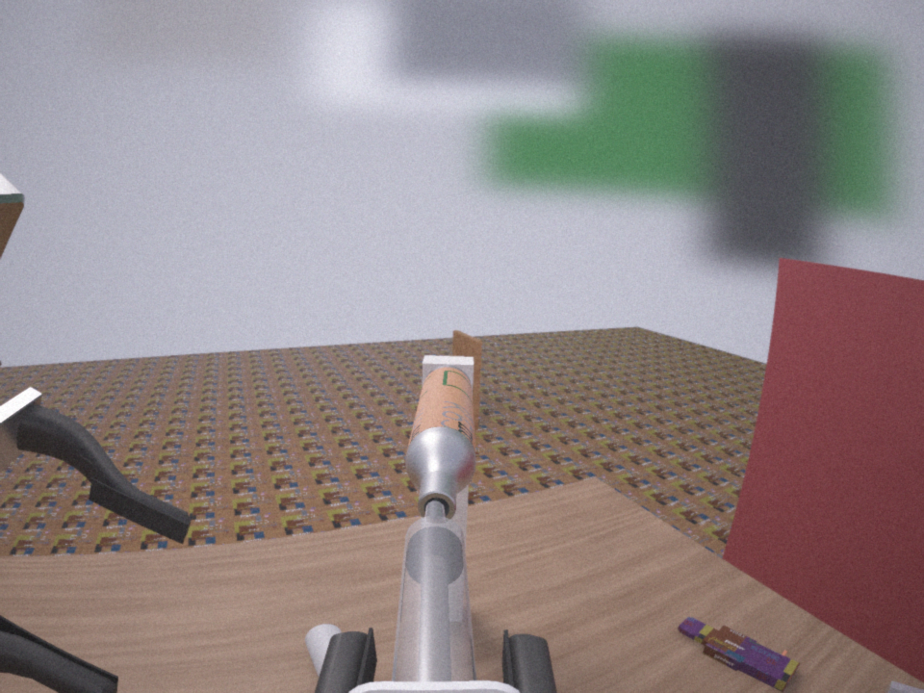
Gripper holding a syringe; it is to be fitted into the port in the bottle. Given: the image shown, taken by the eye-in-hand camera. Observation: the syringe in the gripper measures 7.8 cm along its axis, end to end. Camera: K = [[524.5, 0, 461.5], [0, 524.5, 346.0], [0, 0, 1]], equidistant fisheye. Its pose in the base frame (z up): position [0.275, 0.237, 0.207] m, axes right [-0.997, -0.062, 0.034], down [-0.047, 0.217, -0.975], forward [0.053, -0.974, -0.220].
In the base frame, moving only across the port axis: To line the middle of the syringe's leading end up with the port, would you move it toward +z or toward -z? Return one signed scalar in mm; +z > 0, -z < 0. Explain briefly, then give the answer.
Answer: Move to the right ≈ 0.4 mm, along [-1.00, -0.06, -0.06]
Move away from the viewer ≈ 4.9 mm, along [0.06, 0.00, -1.00]
z: 0.4 × -0.06 + 4.9 × -1.0 = -4.9 mm
=> -4.9
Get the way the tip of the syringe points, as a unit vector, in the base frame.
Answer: [0.10, -0.99, -0.02]
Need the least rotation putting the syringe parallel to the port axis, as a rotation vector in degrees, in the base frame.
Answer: [-1, 0, -2]
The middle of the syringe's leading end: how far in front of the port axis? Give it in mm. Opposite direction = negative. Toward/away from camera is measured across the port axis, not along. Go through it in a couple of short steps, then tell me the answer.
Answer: Tip at (435, 508), port at (436, 508)
Gap along the axis ≈ 8.6 mm
Pushed straight in, it lands at (436, 491)
Its miss has a component of 16.5 px toward the viewer
Scale that way ≈ 3.34 px/mm
Offset = 16.5 / 3.34 = 4.9 mm
=> 4.9
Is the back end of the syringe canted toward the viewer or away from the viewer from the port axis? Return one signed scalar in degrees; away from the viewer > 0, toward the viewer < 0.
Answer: -1
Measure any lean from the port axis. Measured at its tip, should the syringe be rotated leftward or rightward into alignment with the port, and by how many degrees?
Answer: Rightward, 2°
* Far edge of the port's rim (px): (435, 519)
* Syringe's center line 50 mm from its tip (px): (434, 657)
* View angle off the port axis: 31°
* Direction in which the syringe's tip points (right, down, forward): [-0.04, -0.20, 0.98]
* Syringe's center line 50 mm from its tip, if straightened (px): (421, 660)
